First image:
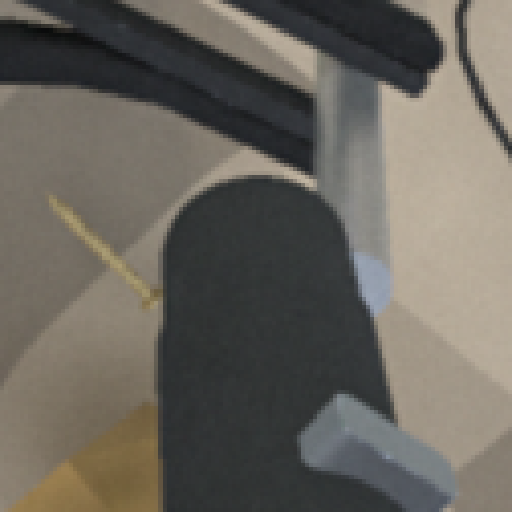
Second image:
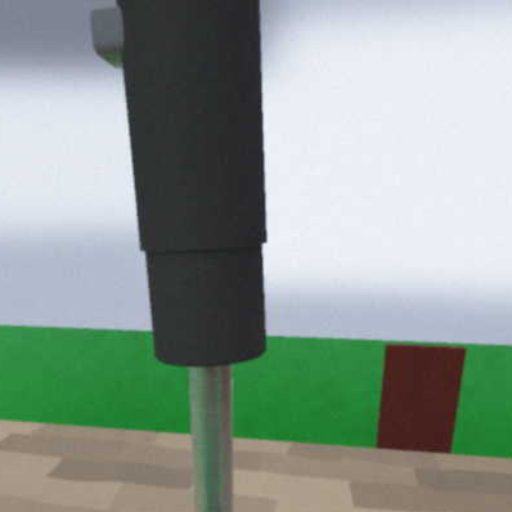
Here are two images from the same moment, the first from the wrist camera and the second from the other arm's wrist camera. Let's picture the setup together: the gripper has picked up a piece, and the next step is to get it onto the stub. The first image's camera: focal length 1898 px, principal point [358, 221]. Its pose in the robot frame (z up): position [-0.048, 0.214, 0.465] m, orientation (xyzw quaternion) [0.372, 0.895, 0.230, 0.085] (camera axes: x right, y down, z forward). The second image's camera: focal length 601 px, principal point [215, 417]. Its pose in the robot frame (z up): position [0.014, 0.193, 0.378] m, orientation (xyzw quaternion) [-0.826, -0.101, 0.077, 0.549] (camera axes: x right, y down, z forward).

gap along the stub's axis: 2.1 mm
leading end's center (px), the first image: [255, 256]
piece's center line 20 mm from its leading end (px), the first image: [278, 436]
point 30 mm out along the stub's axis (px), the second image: [204, 67]
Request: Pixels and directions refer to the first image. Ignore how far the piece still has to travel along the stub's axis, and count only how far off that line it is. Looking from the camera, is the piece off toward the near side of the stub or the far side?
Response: Near side
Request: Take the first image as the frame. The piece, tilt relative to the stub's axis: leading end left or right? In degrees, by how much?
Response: left, 5.4 degrees
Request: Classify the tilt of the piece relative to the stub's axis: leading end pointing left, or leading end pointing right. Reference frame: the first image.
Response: left
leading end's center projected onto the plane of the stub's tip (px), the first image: [256, 240]
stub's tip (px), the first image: [353, 287]
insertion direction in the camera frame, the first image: [-0.02, -0.47, 0.88]
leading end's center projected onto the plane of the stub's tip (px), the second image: [211, 372]
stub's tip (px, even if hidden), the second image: [210, 353]
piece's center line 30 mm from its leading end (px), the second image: [190, 36]
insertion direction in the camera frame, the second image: [0.02, 0.92, 0.39]
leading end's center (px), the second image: [210, 354]
